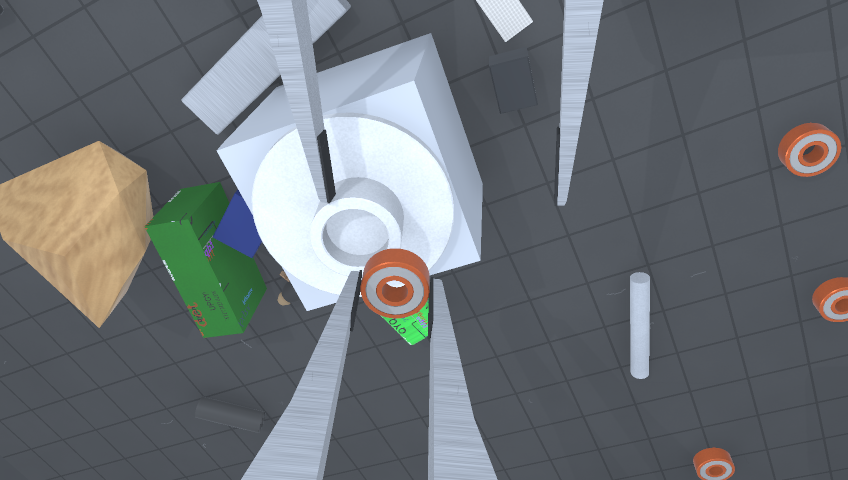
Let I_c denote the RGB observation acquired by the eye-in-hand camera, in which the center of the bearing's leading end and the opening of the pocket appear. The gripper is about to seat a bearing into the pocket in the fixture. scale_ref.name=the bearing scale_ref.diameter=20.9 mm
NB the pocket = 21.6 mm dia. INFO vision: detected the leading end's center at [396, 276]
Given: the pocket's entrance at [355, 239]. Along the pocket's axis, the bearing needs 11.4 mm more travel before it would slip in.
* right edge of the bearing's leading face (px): [429, 282]
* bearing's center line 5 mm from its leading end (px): [395, 285]
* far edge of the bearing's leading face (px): [391, 303]
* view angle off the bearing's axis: 33.8°
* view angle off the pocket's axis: 31.0°
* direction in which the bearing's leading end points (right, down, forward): [0.02, -0.50, 0.86]
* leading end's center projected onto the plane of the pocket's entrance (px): [398, 257]
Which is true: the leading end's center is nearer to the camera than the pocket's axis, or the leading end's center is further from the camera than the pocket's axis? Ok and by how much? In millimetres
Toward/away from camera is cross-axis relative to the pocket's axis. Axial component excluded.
further, 4.3 mm
